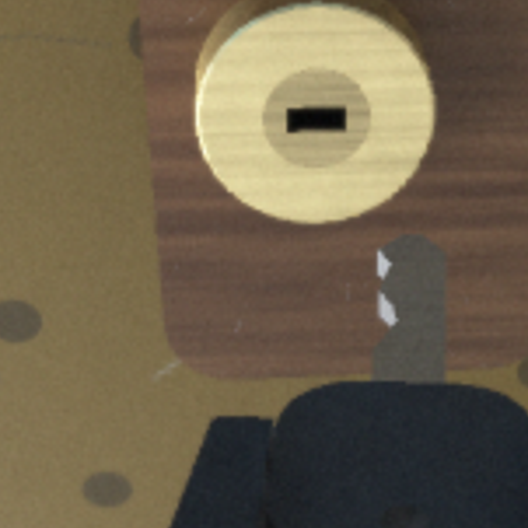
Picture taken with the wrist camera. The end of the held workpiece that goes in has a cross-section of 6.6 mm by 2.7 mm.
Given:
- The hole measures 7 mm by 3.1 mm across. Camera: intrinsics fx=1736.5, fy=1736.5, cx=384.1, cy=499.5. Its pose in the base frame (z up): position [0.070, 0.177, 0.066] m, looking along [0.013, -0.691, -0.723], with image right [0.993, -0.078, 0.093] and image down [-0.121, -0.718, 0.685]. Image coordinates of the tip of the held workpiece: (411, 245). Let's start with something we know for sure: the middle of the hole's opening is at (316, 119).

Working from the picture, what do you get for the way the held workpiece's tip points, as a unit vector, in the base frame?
[0.12, -0.03, -0.99]

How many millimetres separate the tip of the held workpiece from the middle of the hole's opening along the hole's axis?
35 mm

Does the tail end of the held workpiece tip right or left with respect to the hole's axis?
Left

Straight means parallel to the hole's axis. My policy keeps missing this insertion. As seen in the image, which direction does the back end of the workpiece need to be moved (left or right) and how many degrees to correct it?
Right, 7 degrees

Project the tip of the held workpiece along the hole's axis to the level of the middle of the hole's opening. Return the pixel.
(379, 93)

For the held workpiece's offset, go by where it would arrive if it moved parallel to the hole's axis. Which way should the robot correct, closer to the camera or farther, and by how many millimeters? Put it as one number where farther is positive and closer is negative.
+2 mm

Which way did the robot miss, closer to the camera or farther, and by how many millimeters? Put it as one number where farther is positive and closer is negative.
-2 mm

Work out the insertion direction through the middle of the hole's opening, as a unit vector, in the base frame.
[-0.01, -0.08, -1.00]

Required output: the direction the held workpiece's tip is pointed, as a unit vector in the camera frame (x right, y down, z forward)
[0.03, -0.67, 0.74]

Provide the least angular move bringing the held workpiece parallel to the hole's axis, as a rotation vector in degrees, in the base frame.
[-3, 7, -1]

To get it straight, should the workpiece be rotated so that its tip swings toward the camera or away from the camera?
Away from the camera

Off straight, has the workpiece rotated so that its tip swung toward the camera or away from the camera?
Toward the camera

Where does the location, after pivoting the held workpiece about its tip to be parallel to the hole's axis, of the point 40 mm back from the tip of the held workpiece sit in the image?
(464, 493)

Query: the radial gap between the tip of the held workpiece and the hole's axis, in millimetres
8 mm
